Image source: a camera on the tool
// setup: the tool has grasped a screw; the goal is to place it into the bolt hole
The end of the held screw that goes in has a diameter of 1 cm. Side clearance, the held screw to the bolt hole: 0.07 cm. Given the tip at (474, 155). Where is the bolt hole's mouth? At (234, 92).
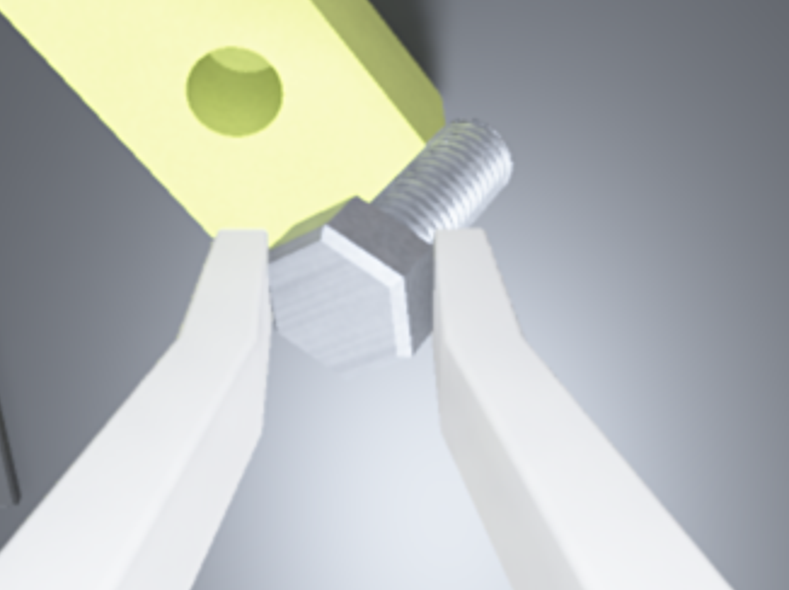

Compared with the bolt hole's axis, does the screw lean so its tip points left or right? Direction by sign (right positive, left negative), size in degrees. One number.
28
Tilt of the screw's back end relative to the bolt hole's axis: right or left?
Left
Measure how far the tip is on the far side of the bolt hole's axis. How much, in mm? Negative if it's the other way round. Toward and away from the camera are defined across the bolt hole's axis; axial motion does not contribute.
7.1
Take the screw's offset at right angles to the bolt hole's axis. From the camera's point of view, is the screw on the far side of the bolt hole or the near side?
The far side
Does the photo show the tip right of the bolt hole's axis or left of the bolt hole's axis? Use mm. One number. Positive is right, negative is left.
27.6
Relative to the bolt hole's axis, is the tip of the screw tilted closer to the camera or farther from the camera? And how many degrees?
2 degrees closer
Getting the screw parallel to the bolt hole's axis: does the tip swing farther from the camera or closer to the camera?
Farther
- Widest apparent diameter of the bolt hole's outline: 99 px
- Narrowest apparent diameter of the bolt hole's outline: 90 px
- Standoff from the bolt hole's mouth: 2.3 mm
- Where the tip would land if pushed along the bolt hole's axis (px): (472, 147)
